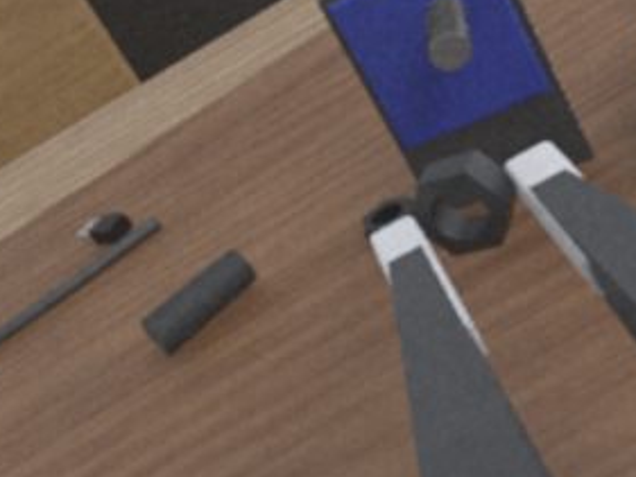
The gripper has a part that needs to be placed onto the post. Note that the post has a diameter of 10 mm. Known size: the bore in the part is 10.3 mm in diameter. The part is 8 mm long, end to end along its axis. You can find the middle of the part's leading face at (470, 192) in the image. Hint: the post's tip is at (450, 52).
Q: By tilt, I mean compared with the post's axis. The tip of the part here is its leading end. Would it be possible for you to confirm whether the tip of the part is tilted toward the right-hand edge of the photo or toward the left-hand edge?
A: It is tilted toward the right-hand edge.
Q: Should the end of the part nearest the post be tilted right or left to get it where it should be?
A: left
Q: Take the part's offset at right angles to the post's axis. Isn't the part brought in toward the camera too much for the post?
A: No
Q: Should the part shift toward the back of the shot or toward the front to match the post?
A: Toward the front
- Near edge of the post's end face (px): (448, 33)
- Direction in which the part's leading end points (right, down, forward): [0.50, -0.53, 0.69]
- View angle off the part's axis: 33.2 degrees
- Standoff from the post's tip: 63.4 mm
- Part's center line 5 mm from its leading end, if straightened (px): (472, 205)
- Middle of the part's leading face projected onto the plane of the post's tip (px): (456, 62)
